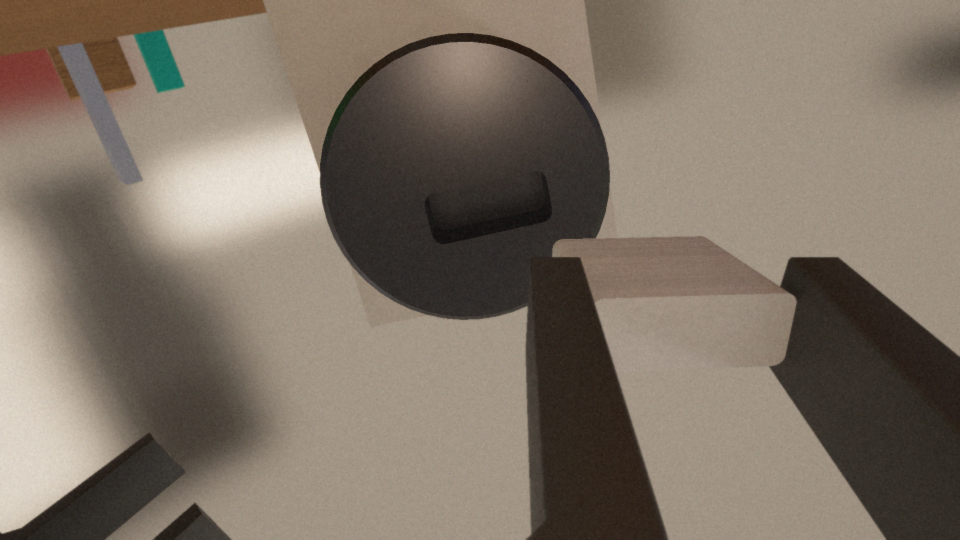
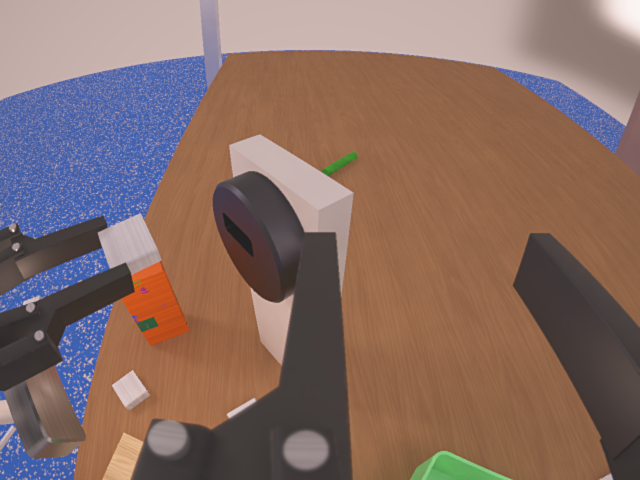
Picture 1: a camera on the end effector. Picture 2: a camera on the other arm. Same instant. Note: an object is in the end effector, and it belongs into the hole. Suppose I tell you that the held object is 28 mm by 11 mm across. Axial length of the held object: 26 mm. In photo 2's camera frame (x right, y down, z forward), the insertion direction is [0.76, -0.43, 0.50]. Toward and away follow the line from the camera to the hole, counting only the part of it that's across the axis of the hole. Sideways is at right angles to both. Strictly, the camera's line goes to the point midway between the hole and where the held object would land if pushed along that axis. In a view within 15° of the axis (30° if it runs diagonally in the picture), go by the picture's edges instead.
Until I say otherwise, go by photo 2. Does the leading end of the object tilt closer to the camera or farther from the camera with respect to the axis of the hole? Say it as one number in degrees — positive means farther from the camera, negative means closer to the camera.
-2
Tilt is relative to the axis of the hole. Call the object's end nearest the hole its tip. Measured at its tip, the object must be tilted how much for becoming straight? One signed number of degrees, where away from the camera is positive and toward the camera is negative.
+2°
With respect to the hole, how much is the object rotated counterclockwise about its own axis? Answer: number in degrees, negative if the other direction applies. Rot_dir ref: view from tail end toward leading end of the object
-13
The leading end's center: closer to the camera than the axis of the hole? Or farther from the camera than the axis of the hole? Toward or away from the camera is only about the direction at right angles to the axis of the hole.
farther
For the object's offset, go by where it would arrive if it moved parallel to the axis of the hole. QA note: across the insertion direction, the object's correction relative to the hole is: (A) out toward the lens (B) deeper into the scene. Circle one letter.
A
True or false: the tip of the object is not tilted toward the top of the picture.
True
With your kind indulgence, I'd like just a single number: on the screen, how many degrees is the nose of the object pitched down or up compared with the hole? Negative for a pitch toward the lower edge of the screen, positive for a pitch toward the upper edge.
-2°
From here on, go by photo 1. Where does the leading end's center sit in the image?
(629, 267)
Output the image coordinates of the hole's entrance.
(488, 208)
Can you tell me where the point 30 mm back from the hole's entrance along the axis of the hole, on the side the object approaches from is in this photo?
(494, 248)
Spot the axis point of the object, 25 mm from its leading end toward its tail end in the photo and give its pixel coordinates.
(688, 330)
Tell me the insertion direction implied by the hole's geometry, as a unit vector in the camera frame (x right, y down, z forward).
[-0.02, -0.36, 0.93]
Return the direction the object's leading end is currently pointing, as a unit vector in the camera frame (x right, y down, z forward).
[-0.07, -0.35, 0.93]
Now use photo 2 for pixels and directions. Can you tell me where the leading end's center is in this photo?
(150, 236)
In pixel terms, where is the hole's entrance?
(237, 234)
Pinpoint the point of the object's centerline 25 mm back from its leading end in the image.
(108, 256)
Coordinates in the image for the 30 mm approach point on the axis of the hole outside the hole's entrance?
(186, 259)
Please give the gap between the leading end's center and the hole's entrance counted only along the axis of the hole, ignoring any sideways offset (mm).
40.1 mm
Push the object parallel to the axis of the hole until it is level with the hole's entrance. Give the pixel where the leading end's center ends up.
(215, 205)
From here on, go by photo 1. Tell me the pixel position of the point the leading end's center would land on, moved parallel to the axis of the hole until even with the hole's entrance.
(584, 208)
